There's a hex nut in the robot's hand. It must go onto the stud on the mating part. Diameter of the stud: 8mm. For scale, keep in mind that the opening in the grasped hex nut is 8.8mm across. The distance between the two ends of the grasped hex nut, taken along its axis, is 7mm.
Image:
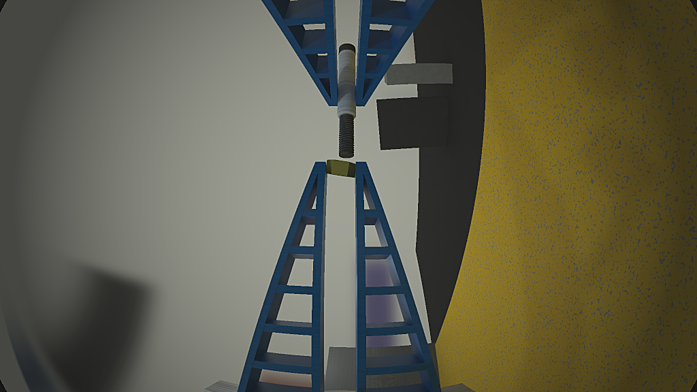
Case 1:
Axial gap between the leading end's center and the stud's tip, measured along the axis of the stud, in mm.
4.3 mm

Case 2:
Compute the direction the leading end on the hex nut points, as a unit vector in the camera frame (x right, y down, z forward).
[0.15, -0.99, -0.05]

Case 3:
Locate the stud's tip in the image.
[346, 155]

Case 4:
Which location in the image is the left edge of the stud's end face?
[338, 155]

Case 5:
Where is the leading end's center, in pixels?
[341, 161]

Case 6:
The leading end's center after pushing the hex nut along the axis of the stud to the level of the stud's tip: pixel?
[342, 153]

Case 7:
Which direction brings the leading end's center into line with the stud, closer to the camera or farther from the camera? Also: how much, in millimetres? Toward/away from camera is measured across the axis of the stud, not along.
farther, 3.6 mm

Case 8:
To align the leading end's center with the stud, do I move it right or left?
right

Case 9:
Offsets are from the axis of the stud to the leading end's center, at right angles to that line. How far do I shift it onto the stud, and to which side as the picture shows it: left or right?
2.2 mm to the right

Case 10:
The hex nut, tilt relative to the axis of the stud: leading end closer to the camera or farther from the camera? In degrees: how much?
closer, 14 degrees

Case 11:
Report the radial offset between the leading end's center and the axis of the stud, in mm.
4.2 mm
